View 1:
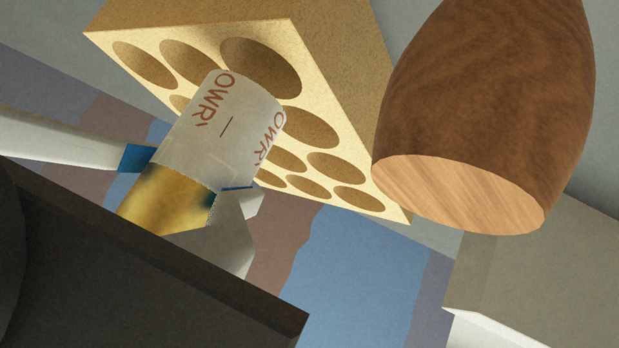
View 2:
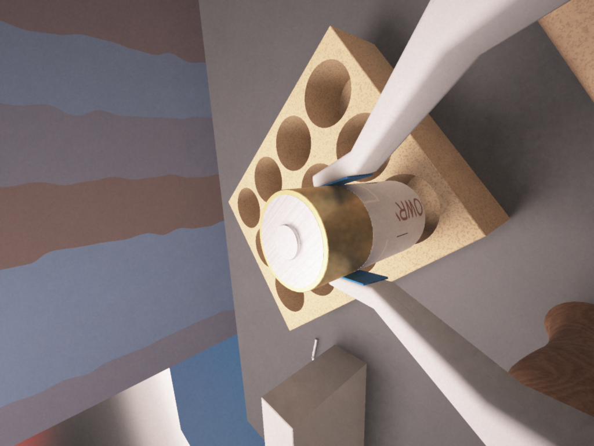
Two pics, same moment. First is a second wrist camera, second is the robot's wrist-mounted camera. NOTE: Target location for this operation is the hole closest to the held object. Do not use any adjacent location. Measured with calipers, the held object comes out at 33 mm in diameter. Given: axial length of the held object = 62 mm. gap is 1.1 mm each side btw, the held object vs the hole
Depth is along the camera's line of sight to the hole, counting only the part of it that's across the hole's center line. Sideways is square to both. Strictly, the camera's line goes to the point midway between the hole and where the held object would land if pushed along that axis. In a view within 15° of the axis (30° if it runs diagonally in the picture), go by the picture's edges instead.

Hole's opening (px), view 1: [260, 70]
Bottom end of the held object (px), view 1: [247, 99]
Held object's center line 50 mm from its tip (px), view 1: [175, 216]
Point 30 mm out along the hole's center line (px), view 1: [224, 134]
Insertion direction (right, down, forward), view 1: [0.40, -0.86, 0.31]
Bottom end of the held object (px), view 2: [389, 216]
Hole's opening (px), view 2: [402, 210]
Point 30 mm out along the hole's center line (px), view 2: [368, 220]
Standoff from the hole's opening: 13.4 mm
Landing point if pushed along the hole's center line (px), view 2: [403, 212]
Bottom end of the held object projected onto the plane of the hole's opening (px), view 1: [263, 71]
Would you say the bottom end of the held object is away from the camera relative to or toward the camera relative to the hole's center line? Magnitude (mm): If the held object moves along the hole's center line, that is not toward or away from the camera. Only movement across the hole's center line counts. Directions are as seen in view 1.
Toward, 0.8 mm
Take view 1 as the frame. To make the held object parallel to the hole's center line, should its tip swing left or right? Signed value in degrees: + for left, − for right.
+2
